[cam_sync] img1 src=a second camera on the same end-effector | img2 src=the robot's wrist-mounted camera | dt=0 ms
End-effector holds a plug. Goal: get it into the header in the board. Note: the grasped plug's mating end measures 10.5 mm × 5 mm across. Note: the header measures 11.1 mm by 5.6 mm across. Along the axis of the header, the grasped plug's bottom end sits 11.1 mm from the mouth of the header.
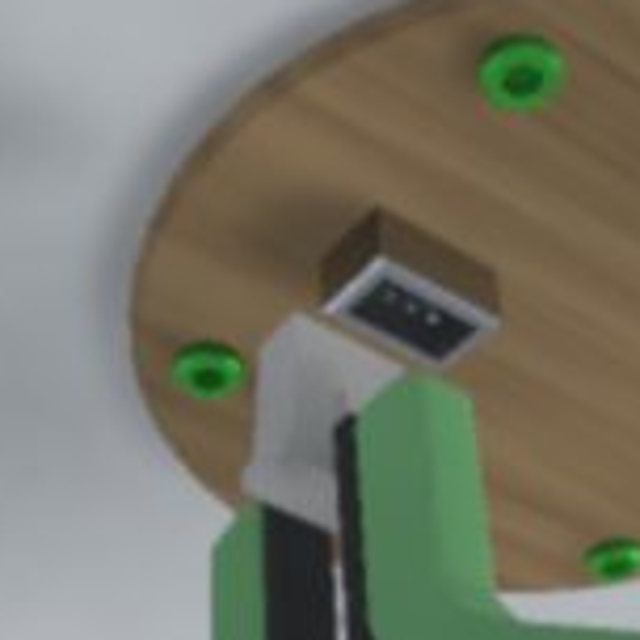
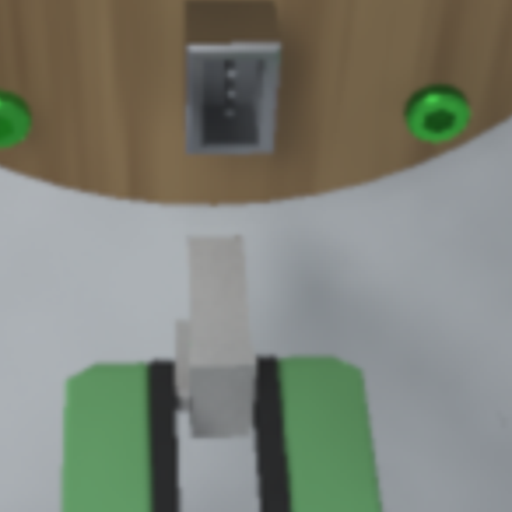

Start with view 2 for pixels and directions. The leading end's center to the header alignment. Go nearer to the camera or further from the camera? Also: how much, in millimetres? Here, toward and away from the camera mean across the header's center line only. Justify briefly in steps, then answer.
View 2: leading end at (215, 269), header at (232, 104)
View 1: leading end at (331, 354), header at (413, 320)
Let g be the gap along the axis, d the offset away from view 2's camera, and s the offset to the right in view 2
s ≈ -2.7 mm
In view 2 it looks 15.3 mm out along the axis: 0.69 g + 0.73 d + 0.01 s = 15.3
In view 1 it looks 2.2 mm out along the axis: 0.73 g - 0.42 d + 0.53 s = 2.2
Solving: g = 11.0 mm, d = 10.6 mm
So: 10.6 mm nearer
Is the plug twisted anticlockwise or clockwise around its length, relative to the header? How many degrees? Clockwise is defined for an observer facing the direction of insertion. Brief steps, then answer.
Across its leading end, its midline runs from (188, 270) to (241, 268)
Matched to the header, that would run from (188, 269) to (241, 269)
So it's rolled about 1° anticlockwise
So: 1 deg anticlockwise
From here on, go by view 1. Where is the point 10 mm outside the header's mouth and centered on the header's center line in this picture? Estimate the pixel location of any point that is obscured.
(420, 408)
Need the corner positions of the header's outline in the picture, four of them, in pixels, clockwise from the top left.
(344, 312), (384, 276), (480, 328), (440, 362)
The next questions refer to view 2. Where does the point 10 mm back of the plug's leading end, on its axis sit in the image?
(219, 358)
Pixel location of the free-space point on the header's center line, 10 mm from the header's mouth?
(238, 181)
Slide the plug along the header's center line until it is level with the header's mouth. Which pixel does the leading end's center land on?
(209, 183)
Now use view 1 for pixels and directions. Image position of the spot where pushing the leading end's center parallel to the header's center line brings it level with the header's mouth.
(328, 256)
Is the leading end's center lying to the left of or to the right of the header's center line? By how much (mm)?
6.9 mm left
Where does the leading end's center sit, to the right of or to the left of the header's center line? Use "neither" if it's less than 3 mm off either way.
left
